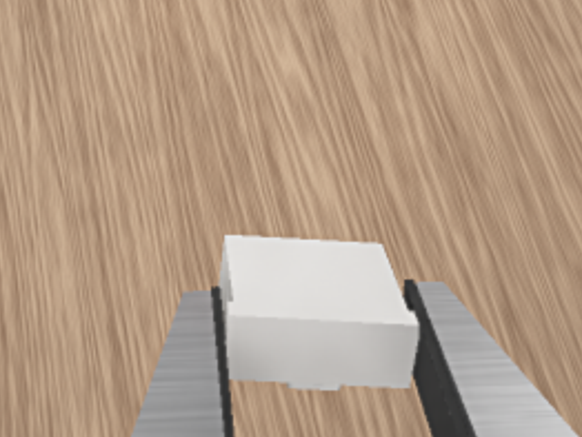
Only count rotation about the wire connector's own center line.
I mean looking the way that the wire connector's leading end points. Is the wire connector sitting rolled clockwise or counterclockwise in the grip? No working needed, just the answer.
clockwise
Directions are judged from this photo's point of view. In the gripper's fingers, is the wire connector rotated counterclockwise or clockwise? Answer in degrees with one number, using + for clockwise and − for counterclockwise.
6.4
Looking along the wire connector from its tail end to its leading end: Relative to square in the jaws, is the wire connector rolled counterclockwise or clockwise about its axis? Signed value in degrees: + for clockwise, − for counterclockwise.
6.4
